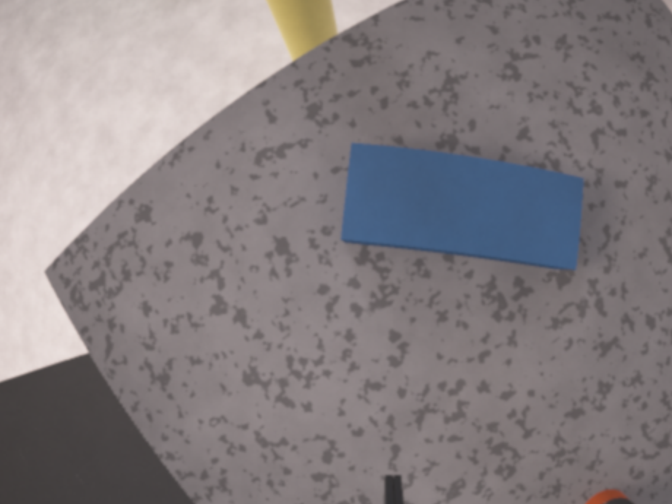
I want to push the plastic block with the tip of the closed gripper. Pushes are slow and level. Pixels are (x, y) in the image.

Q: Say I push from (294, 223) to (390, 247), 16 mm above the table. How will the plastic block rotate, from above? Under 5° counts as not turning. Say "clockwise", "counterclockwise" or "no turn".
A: counterclockwise
